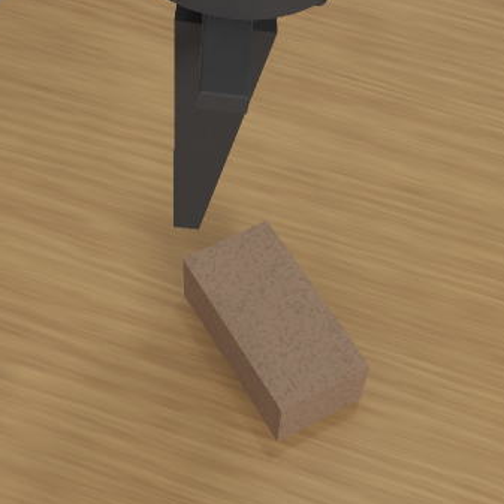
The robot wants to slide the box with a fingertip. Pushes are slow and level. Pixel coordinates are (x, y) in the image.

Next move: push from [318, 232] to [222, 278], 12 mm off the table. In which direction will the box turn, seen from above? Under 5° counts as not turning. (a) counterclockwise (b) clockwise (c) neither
a
